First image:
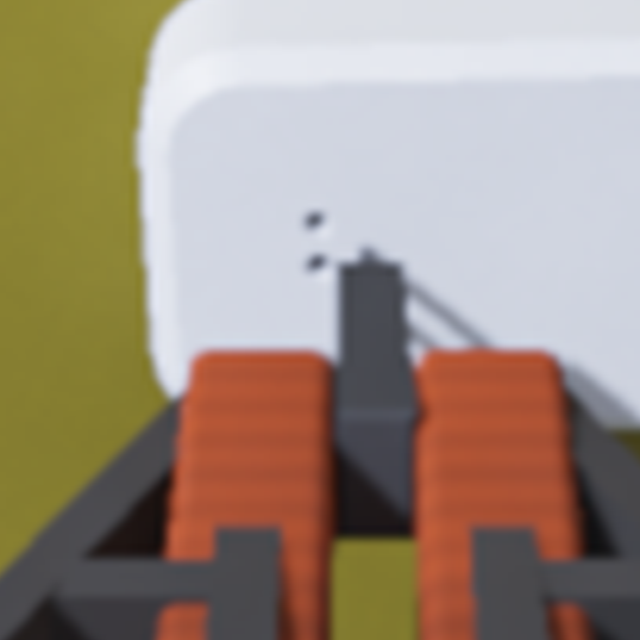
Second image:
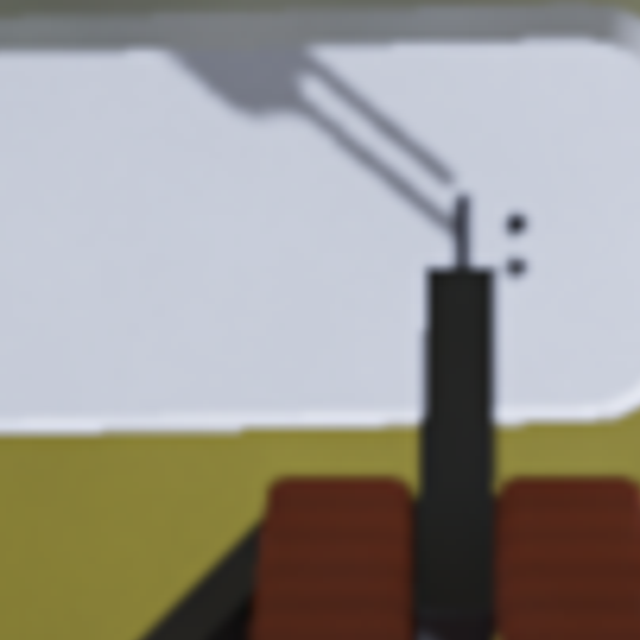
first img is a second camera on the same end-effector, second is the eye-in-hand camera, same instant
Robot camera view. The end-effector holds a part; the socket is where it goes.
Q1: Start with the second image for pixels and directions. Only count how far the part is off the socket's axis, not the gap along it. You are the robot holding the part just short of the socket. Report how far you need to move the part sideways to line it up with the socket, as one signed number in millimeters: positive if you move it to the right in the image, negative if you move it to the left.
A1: +2.6 mm
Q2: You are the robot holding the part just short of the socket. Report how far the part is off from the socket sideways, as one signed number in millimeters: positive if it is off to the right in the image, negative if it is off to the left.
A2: -2.6 mm
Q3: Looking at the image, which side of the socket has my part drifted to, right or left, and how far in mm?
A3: Left, 2.6 mm
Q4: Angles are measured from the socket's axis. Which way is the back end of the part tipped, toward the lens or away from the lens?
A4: Away from the lens
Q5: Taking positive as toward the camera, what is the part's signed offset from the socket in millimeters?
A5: +1.7 mm
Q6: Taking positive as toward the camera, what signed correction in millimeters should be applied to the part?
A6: -1.7 mm
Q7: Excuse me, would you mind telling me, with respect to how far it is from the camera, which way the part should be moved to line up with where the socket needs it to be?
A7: Farther from the camera
